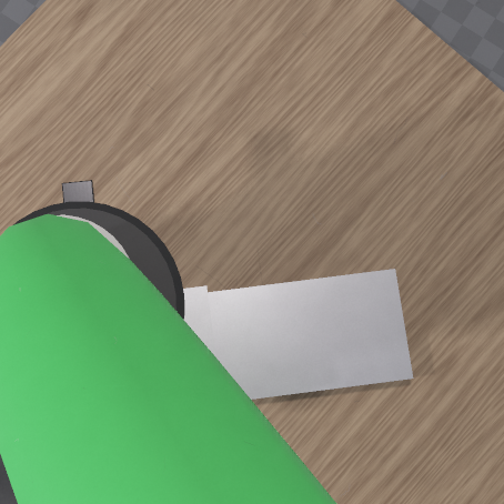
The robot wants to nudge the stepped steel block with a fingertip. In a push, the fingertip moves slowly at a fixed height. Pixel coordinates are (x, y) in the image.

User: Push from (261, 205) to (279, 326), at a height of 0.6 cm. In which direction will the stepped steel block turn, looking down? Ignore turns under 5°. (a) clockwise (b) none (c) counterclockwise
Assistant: a
